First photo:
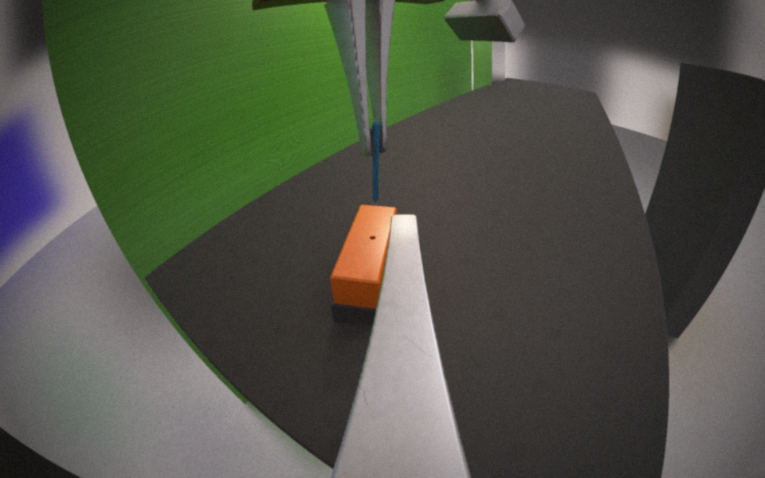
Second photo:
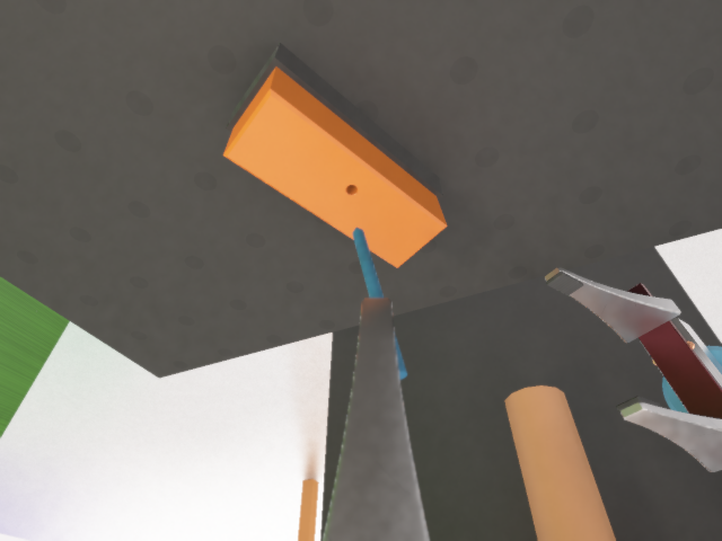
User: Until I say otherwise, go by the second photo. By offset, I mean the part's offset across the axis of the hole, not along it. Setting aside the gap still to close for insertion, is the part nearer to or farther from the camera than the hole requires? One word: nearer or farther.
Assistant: nearer

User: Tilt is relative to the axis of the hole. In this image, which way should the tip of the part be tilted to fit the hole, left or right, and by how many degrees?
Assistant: Right, 7 degrees

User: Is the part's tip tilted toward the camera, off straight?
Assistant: Yes.

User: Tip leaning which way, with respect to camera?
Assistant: Toward the camera.
